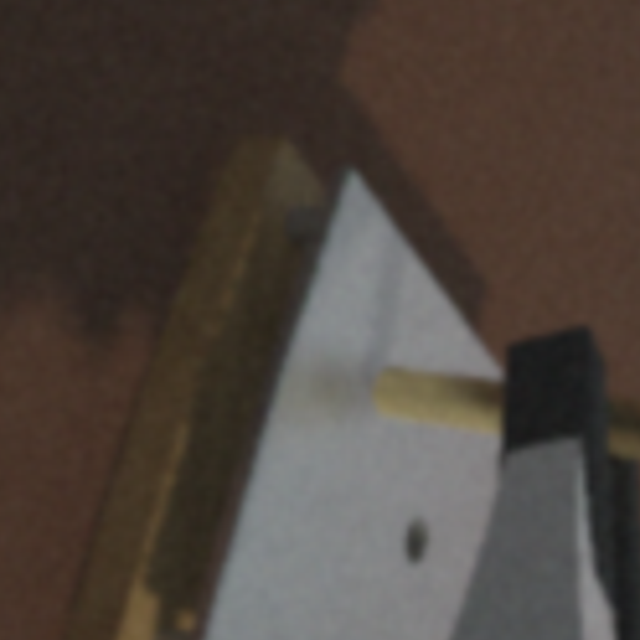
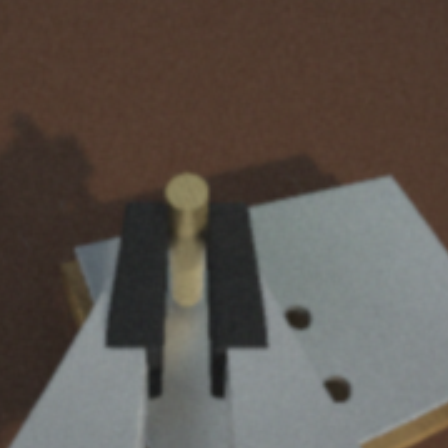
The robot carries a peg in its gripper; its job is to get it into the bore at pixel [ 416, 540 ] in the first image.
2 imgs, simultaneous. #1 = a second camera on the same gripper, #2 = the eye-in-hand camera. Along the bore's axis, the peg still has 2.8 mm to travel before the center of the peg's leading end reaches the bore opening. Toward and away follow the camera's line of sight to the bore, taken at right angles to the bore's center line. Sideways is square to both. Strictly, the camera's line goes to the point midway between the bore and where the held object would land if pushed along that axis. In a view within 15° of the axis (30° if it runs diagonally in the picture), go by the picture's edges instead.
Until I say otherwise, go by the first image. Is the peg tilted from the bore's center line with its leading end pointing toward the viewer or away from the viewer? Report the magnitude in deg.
away, 13°
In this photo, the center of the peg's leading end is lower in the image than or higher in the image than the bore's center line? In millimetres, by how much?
higher, 20.3 mm
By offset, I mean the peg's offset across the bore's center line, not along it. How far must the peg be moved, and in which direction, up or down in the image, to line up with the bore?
20.3 mm down
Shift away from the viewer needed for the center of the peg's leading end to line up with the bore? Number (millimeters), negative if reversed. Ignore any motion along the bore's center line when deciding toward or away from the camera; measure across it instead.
18.1
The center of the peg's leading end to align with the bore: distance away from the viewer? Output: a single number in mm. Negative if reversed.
18.1
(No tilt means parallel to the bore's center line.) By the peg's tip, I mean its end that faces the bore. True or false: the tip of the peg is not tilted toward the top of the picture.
False
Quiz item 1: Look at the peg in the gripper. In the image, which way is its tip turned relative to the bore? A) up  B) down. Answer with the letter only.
A
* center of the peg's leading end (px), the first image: (390, 391)
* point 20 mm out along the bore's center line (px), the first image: (543, 556)
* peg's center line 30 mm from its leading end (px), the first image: (578, 419)
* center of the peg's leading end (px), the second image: (186, 292)
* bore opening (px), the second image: (298, 317)
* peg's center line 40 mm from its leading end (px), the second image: (187, 204)
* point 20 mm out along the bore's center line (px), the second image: (323, 268)
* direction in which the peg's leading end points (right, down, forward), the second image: [0.00, 0.46, 0.89]
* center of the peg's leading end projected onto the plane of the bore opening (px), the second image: (185, 298)
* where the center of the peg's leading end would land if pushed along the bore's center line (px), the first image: (371, 390)
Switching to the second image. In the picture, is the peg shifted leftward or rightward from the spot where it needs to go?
It's shifted leftward.
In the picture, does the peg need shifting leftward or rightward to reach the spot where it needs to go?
It needs shifting rightward.
